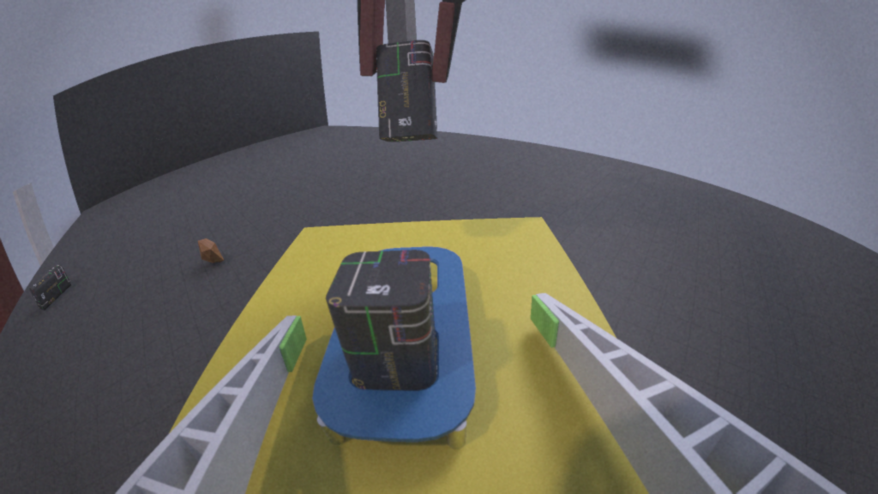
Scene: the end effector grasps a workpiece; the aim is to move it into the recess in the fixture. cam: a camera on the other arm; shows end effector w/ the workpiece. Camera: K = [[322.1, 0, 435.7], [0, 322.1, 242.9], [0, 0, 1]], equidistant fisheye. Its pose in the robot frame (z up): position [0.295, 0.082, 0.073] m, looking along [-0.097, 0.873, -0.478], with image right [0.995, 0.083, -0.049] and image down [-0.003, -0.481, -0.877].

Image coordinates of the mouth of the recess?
(406, 275)
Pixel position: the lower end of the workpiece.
(409, 138)
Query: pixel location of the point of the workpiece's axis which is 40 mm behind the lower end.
(406, 56)
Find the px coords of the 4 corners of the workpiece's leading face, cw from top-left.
(376, 138), (433, 134), (438, 139), (390, 142)
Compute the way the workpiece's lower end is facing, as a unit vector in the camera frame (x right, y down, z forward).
[0.05, 0.97, 0.23]
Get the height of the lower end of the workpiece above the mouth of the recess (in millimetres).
47.8 mm
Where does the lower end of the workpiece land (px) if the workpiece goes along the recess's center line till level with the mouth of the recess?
(417, 233)
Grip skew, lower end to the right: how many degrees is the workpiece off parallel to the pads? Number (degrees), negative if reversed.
+11
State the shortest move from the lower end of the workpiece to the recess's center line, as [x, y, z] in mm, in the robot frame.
[0.8, -37.6, 0.0]
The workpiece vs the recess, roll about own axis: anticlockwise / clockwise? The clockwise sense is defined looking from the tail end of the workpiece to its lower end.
Clockwise
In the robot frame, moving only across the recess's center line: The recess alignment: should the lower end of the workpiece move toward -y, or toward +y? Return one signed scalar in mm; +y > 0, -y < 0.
-37.6
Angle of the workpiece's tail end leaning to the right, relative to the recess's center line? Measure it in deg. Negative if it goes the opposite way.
+2
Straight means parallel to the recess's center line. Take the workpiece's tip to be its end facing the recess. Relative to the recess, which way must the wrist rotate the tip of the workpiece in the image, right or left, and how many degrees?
Right, 2 degrees
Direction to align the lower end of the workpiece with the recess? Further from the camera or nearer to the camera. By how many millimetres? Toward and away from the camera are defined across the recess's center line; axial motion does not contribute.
Nearer, 37.0 mm
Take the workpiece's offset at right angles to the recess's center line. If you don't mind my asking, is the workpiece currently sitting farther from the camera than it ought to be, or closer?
farther
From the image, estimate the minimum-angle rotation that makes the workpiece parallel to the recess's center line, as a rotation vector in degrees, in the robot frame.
[15, 1, 0]
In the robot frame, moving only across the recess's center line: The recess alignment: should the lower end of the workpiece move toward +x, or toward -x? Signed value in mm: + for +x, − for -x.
+0.8
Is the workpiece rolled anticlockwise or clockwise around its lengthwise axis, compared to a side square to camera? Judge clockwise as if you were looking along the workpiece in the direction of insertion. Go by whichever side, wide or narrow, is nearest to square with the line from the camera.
Clockwise
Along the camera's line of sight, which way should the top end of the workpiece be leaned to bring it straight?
Toward the camera
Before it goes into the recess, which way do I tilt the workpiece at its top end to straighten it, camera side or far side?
Camera side
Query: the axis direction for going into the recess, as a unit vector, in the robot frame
[0.00, 0.00, -1.00]
